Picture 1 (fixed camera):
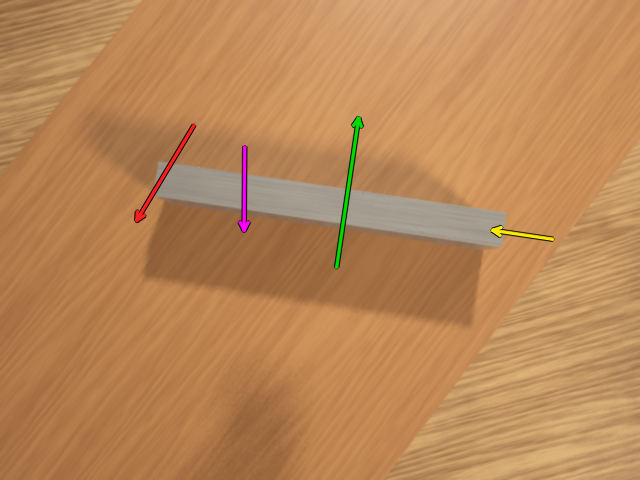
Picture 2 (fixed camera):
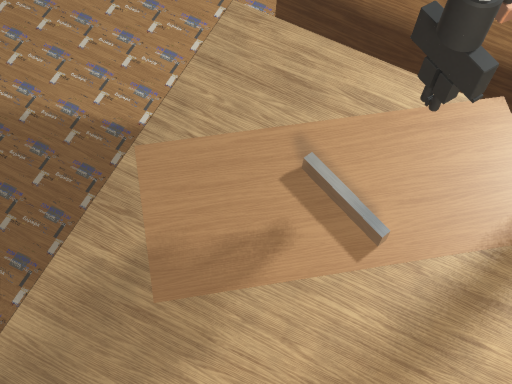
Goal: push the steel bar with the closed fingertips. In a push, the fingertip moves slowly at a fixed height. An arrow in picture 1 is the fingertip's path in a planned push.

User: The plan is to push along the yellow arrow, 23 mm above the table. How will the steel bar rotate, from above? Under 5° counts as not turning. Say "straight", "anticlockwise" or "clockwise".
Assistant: straight
